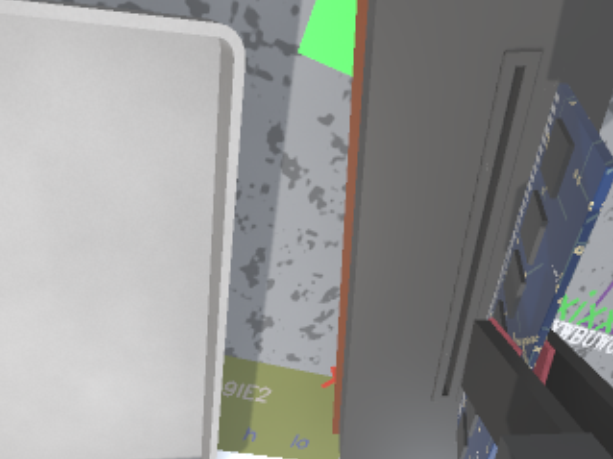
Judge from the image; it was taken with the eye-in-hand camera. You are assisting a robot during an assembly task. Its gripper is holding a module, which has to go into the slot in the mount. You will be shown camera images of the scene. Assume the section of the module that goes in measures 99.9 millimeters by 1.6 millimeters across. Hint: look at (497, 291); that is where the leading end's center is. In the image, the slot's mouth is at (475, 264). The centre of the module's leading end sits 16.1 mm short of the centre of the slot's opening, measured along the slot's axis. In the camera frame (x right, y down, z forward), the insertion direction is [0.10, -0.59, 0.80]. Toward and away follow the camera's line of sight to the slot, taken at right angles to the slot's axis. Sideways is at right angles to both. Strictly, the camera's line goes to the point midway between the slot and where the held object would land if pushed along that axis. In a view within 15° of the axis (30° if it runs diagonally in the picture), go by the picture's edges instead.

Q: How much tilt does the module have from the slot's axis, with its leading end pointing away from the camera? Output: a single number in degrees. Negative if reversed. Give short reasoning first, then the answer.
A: Leading end at (497, 291)
10 mm back along its center line: (501, 315)
If it were straight, that would be at (509, 311)
The difference has a component of 0.5 px away from the camera
At about 3.29 px/mm, that's 0.5 / 3.29 = 0.2 mm
Its rear end leans asin(0.2 / 10) = 1° that way, so its leading end points towards the camera
Final answer: -1

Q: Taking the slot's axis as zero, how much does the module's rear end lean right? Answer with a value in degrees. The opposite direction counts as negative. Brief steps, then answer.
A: Leading end at (497, 291)
10 mm back along its center line: (501, 315)
If it were straight, that would be at (509, 311)
The difference has a component of 8.7 px left
At about 4.48 px/mm, that's 8.7 / 4.48 = 1.9 mm
Its rear end leans asin(1.9 / 10) = 11° that way, so its leading end points right
Final answer: -11

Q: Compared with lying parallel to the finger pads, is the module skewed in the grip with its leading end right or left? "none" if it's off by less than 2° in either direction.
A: Right

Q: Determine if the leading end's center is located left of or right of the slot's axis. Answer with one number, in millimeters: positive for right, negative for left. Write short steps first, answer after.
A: Leading end at (497, 291), slot at (475, 264)
Gap along the axis ≈ 16.1 mm
Pushed straight in, it lands at (482, 264)
Its miss has a component of 6.3 px right
Scale that way ≈ 3.83 px/mm
Offset = 6.3 / 3.83 = 1.6 mm
Final answer: 1.6

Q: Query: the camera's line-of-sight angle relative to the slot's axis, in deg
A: 31

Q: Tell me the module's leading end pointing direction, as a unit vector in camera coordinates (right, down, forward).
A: [0.25, -0.67, 0.70]

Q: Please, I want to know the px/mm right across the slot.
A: 3.8
